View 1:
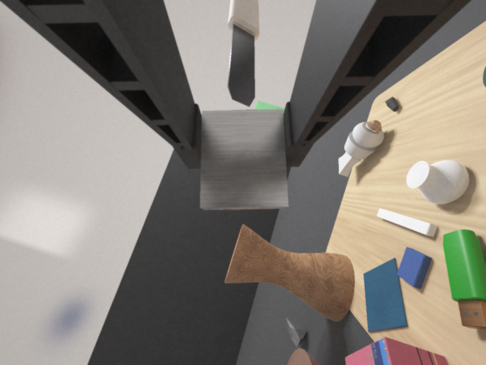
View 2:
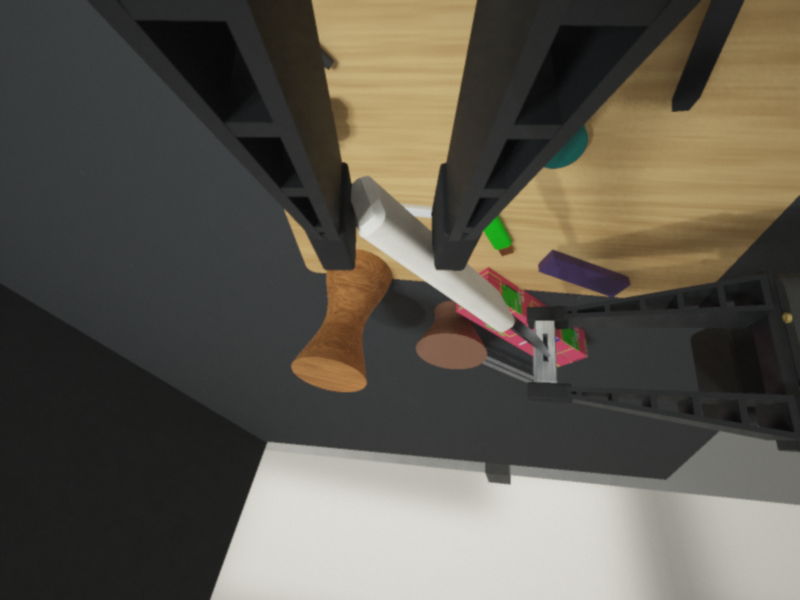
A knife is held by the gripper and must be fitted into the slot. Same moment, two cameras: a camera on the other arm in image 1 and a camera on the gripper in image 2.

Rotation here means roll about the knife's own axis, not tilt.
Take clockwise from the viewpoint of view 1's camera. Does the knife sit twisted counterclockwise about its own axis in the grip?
no
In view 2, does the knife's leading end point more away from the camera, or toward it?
away
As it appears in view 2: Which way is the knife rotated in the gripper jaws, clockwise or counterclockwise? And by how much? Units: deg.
20° counterclockwise
